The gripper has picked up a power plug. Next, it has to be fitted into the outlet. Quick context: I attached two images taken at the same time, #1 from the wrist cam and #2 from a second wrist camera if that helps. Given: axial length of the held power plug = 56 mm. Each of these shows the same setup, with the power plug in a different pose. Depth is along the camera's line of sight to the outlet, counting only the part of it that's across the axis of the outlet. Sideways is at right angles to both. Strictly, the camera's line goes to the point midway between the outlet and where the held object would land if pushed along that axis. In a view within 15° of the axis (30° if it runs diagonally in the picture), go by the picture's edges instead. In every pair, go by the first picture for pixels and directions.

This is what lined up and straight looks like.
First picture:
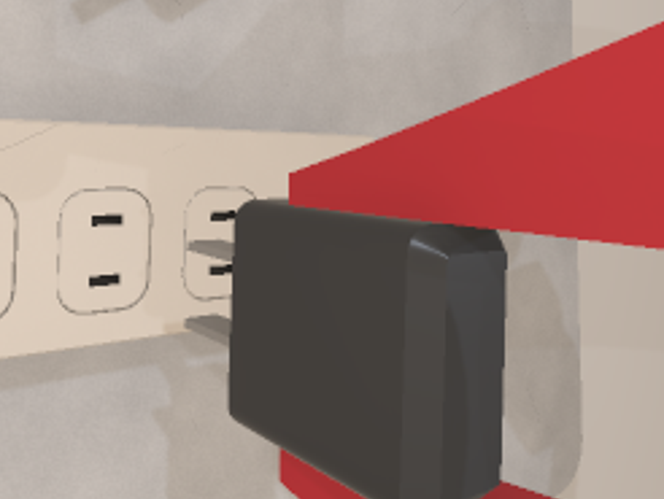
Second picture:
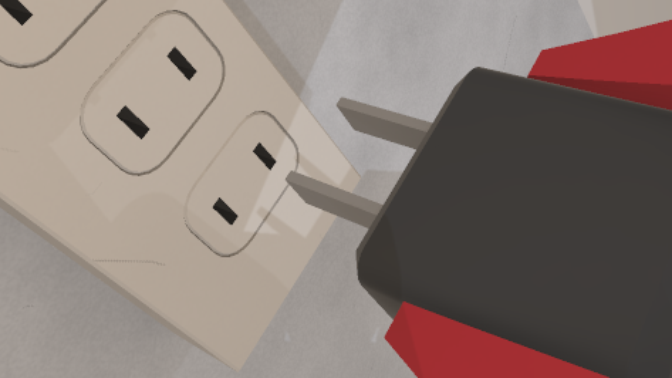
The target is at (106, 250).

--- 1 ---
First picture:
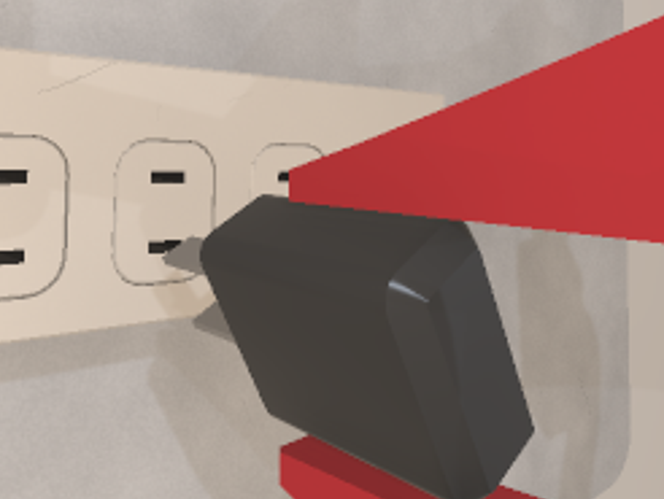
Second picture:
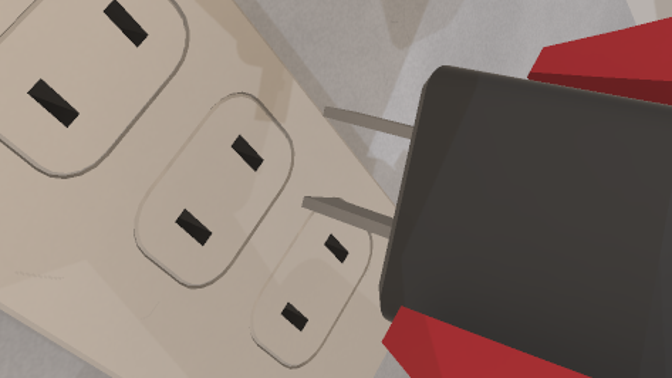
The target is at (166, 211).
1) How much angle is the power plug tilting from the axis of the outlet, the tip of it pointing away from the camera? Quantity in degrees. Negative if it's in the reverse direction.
-2

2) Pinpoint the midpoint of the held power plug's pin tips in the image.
(191, 281)
